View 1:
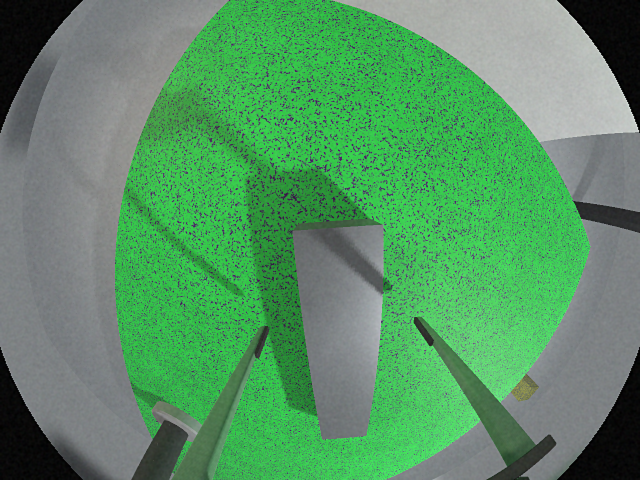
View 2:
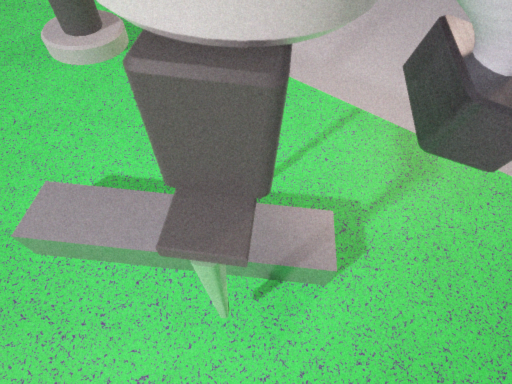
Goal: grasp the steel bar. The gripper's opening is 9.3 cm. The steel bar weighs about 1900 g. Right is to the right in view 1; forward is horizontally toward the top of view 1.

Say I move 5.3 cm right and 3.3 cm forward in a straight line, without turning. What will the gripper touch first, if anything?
The steel bar
